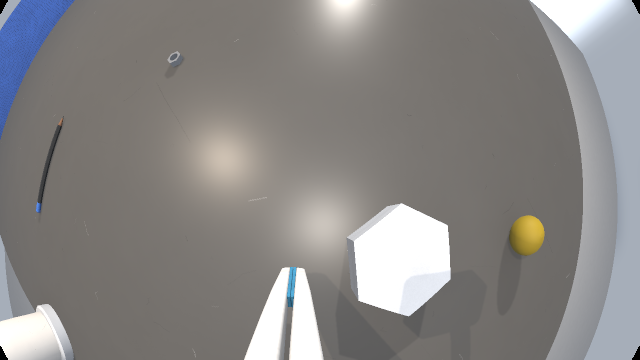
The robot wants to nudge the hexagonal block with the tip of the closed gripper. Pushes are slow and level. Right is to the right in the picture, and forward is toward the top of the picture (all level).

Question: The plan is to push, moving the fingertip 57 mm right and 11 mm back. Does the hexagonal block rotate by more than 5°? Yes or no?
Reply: Yes

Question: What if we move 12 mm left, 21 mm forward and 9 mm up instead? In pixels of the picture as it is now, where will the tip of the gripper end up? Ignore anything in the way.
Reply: [268, 236]

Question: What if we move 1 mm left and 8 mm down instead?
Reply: [293, 269]

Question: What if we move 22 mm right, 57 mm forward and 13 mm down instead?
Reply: [330, 174]

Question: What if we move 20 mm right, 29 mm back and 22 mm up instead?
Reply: [332, 336]

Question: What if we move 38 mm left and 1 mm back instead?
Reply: [229, 269]

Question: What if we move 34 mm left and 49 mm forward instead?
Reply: [236, 183]
